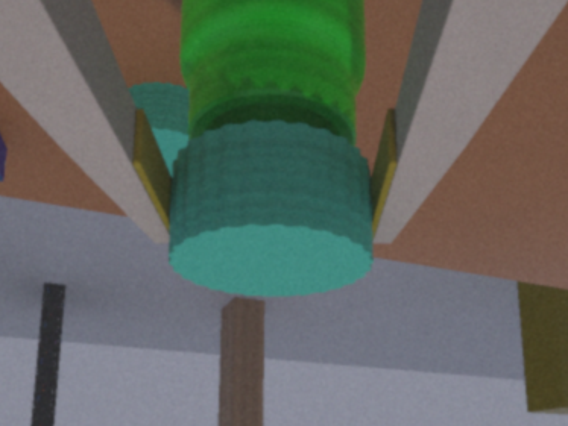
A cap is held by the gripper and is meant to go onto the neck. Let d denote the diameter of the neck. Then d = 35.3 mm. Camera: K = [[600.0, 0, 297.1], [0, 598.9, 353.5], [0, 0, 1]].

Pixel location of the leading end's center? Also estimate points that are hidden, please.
(272, 177)

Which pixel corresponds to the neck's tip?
(272, 144)

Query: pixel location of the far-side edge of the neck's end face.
(272, 183)

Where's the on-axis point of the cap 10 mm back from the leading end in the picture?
(271, 222)

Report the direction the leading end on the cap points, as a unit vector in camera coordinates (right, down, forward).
[0.00, -0.98, 0.21]

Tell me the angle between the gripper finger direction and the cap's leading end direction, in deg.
90.0

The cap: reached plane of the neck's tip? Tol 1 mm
no

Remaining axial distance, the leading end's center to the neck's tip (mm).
8.3 mm

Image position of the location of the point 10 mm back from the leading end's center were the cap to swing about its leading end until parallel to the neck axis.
(271, 222)

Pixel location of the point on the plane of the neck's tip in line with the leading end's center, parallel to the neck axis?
(272, 141)

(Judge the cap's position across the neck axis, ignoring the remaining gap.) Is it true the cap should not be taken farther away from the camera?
No

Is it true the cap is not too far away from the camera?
Yes
